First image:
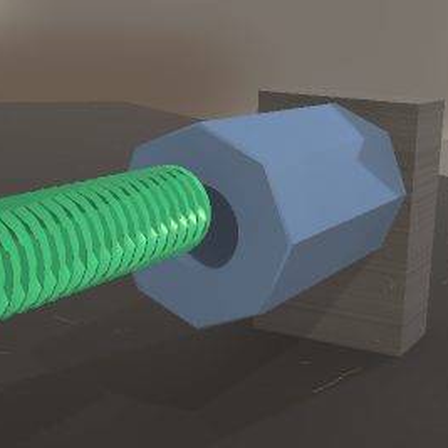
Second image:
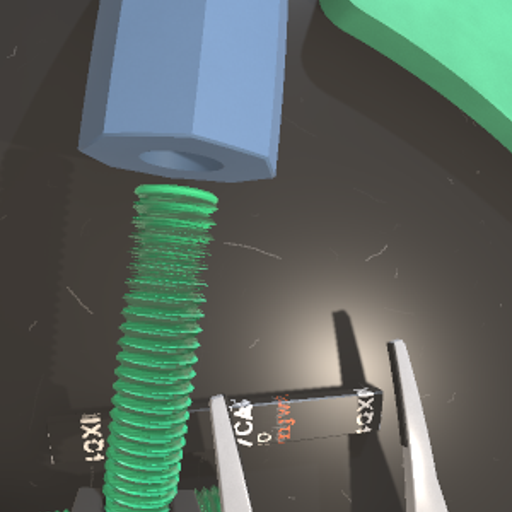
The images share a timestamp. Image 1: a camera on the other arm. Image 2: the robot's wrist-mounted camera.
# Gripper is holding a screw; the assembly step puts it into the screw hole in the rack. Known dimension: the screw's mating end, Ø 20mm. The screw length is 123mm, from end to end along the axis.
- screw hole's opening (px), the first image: (199, 228)
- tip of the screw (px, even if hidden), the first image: (175, 208)
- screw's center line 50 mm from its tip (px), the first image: (12, 255)
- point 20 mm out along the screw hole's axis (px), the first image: (149, 245)
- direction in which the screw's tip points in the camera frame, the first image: [0.40, -0.25, 0.88]
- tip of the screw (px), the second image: (176, 191)
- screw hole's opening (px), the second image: (181, 161)
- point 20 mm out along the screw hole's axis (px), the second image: (172, 239)
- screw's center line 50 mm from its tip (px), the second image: (151, 397)
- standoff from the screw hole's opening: 9 mm
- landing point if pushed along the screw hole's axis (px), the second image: (180, 156)
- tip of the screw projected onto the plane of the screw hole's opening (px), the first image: (196, 201)
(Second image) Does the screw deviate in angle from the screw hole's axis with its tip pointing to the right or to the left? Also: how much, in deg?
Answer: 0°
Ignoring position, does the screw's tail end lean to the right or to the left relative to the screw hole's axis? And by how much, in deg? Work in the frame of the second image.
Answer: 0°
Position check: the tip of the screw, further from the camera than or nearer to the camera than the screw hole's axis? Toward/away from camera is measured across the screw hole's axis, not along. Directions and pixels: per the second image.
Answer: nearer
